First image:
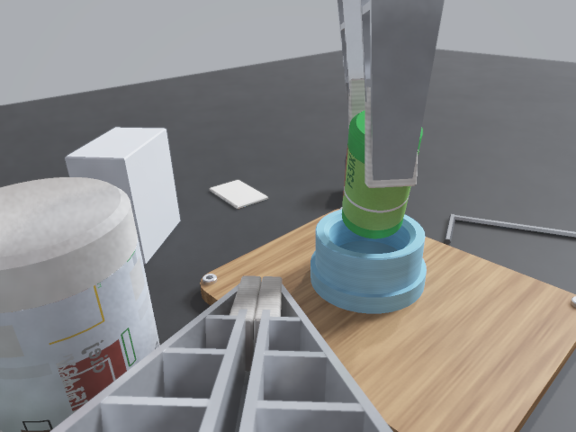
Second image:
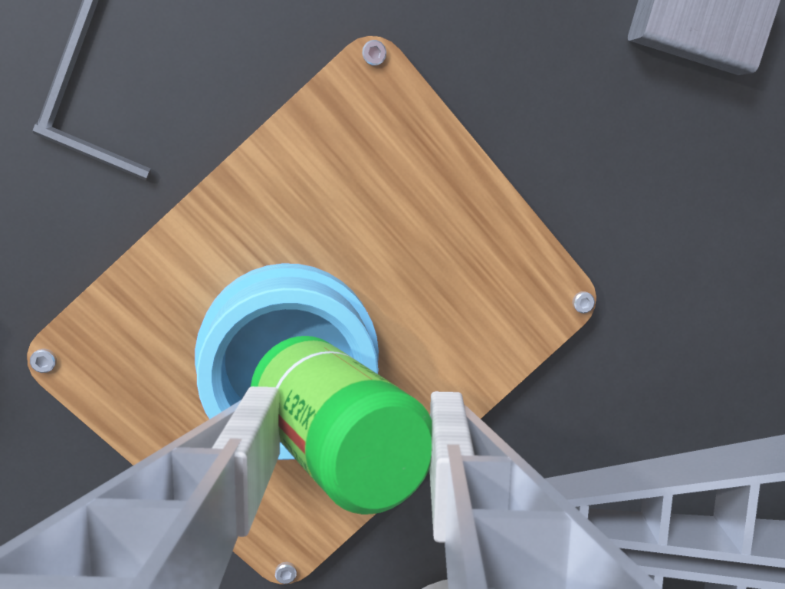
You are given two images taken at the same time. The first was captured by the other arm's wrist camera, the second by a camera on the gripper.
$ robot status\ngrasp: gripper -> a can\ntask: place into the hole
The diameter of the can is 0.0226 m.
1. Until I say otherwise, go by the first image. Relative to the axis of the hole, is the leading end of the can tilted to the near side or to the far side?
Far side
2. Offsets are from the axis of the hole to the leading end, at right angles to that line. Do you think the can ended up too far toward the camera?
Yes
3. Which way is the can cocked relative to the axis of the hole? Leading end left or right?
Left
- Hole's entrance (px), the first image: (369, 229)
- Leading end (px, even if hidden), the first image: (371, 219)
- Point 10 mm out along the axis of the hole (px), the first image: (370, 206)
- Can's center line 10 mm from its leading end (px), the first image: (374, 200)
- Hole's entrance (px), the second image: (289, 376)
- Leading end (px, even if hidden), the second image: (297, 382)
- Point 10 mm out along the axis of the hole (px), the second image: (289, 391)
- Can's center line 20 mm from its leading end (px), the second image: (332, 412)
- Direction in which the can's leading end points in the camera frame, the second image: [-0.47, -0.19, 0.86]
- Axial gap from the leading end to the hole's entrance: 5 mm
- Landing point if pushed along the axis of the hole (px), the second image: (296, 375)
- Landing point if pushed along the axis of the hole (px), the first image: (370, 232)
